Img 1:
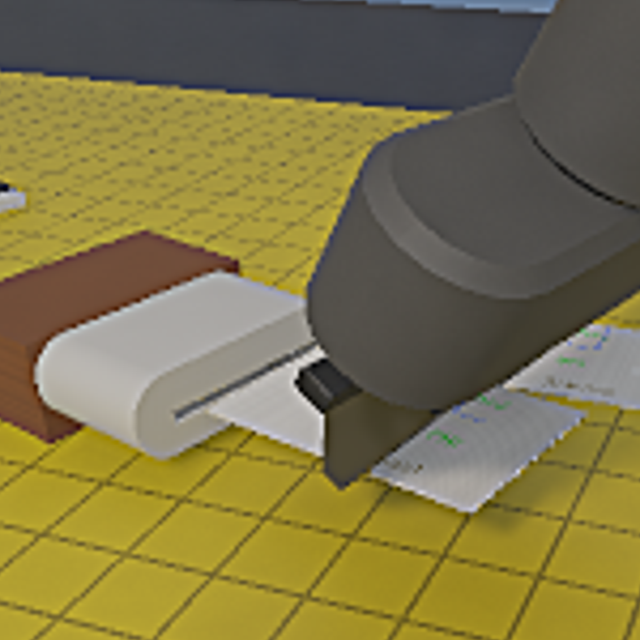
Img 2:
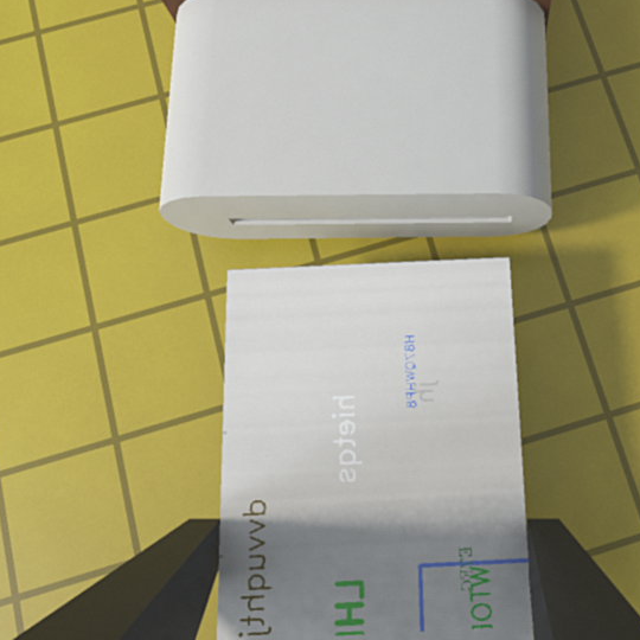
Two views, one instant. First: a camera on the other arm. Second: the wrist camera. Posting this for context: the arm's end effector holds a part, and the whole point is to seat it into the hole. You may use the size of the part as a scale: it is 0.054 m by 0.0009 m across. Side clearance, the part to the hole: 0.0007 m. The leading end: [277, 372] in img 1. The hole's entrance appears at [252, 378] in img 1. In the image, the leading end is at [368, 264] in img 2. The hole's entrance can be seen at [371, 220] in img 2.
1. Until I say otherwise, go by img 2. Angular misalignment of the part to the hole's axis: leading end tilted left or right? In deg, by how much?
left, 2°
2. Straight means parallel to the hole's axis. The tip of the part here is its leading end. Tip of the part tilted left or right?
Left
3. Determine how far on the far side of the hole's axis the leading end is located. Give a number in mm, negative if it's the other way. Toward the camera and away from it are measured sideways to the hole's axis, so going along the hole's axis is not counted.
-5.2
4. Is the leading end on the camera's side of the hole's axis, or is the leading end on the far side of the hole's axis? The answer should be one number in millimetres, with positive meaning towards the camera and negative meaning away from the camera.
+5.2
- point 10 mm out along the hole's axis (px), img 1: [276, 388]
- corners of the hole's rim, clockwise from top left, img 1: [176, 413], [318, 340], [319, 347], [177, 421]
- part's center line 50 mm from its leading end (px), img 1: [417, 420]
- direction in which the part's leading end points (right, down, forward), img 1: [-0.84, -0.28, 0.47]
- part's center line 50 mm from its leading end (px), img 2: [373, 534]
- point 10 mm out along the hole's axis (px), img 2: [370, 268]
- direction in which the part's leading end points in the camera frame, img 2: [-0.05, -0.97, 0.25]
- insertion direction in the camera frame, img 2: [-0.01, -0.97, 0.24]
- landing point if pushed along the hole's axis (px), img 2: [370, 211]
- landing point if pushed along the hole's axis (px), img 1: [251, 362]
